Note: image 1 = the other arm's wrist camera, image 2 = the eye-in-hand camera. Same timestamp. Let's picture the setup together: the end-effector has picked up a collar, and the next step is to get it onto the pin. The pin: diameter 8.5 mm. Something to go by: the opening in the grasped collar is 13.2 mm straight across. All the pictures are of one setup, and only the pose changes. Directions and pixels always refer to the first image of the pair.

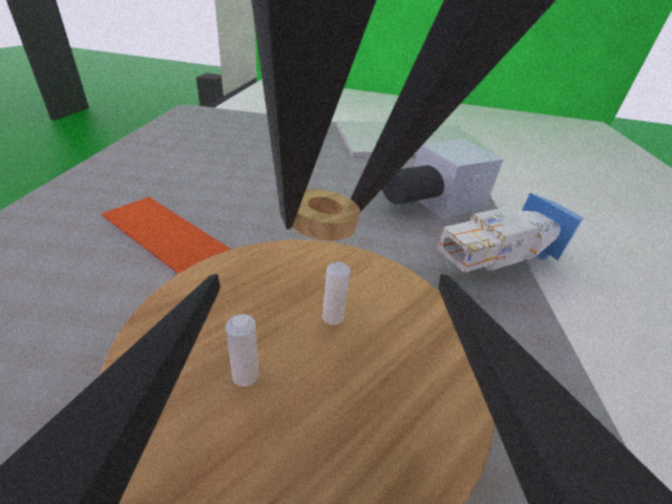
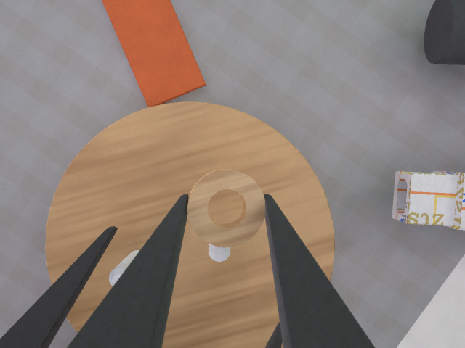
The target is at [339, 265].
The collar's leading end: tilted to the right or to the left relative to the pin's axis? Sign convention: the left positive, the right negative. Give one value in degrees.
5.3
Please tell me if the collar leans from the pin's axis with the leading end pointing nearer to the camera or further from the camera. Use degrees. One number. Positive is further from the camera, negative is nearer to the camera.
-3.2
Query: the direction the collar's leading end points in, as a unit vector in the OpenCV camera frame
[-0.18, 0.82, 0.54]

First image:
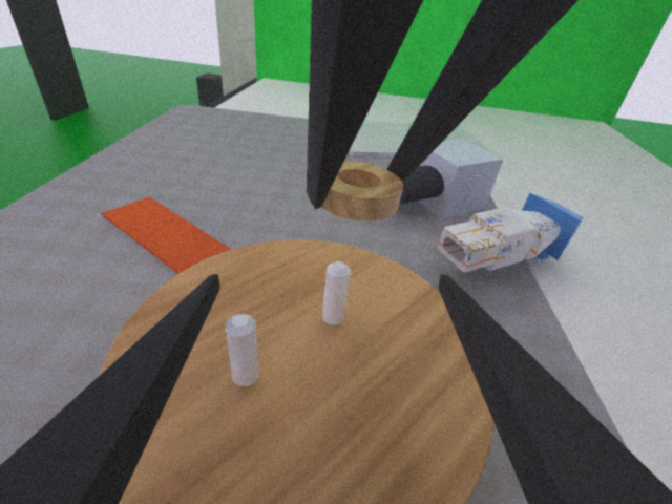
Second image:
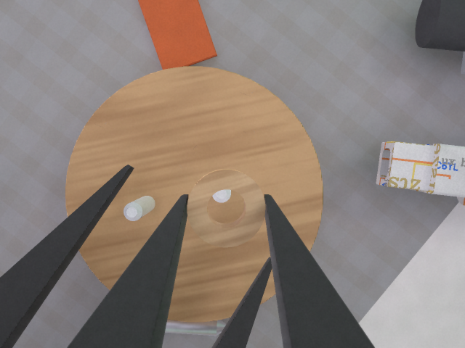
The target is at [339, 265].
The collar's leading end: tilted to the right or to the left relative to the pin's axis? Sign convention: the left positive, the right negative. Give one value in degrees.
2.6
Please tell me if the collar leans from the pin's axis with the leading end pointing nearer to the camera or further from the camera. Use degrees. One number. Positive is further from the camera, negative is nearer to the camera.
-1.9
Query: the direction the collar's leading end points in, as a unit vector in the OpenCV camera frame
[-0.13, 0.81, 0.57]

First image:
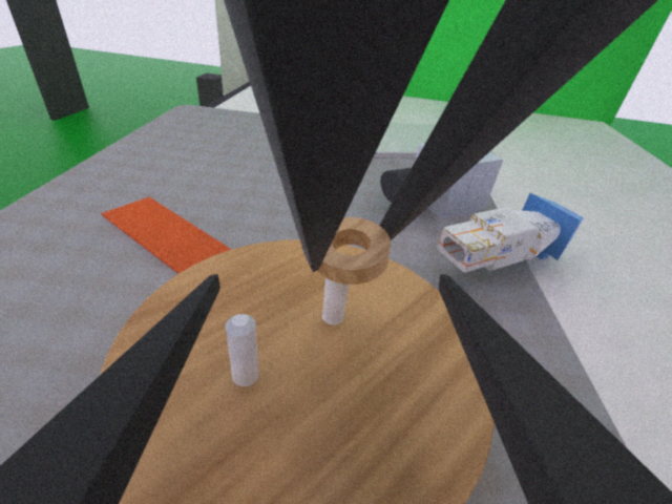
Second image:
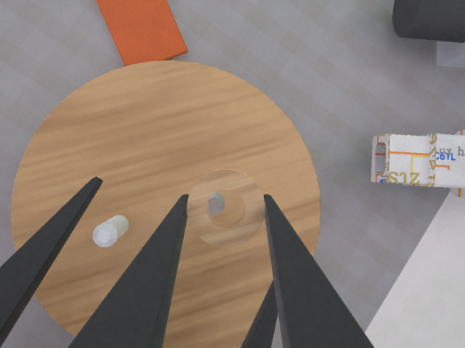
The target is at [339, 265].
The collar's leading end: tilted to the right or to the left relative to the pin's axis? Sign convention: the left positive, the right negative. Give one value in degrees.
-4.7
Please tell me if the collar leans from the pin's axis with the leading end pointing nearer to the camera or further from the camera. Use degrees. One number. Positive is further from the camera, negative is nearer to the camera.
7.3
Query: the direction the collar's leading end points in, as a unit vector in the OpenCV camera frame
[0.01, 0.73, 0.69]

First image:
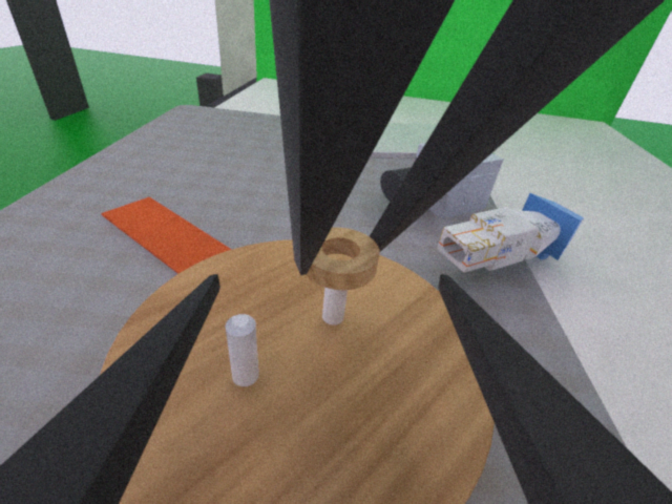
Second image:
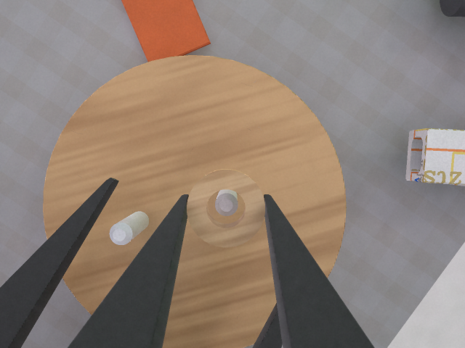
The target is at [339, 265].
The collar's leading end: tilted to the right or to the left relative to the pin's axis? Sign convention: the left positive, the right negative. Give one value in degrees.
0.0
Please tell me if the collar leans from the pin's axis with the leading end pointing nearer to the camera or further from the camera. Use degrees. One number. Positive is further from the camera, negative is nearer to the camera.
0.0
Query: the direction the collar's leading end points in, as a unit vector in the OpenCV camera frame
[-0.09, 0.80, 0.59]

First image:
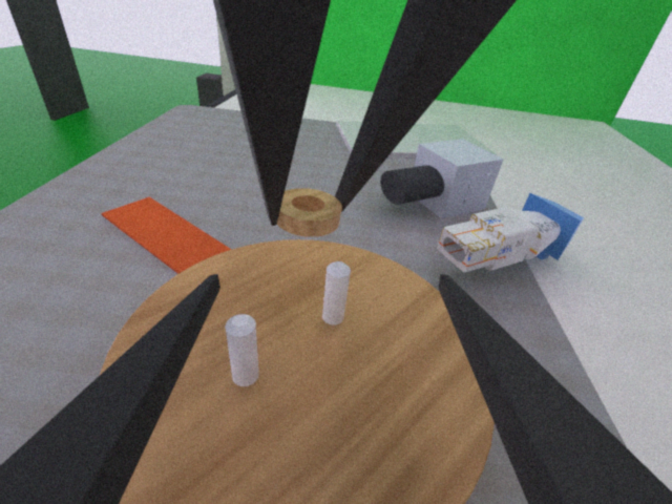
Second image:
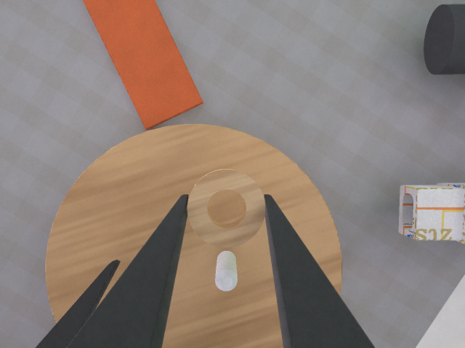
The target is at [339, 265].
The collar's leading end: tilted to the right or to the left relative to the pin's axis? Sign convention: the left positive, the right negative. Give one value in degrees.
2.6
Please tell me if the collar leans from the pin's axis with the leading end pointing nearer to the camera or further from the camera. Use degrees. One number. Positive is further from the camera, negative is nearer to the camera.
-1.4
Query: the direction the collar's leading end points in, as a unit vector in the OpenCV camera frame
[-0.13, 0.81, 0.57]

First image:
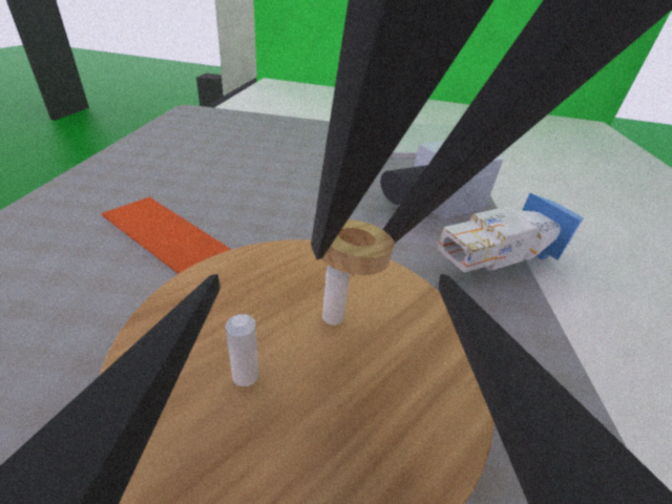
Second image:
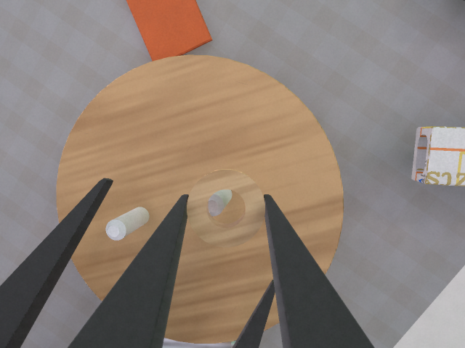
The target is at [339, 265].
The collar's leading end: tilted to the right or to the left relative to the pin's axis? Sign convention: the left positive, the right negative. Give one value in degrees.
4.3
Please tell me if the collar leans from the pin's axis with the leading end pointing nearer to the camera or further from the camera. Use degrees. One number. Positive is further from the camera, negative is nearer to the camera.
-6.5
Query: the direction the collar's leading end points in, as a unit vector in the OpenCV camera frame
[-0.17, 0.85, 0.50]
